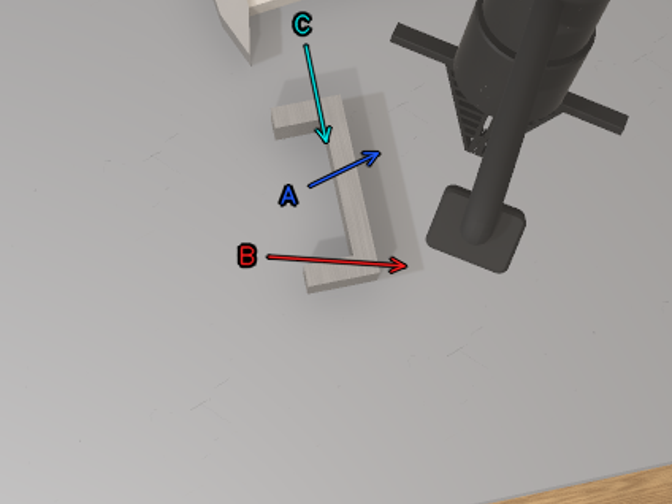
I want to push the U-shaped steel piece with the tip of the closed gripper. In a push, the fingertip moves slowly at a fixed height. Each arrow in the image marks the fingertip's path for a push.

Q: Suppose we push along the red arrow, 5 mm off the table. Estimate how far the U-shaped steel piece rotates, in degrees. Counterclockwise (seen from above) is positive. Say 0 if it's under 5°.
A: 33
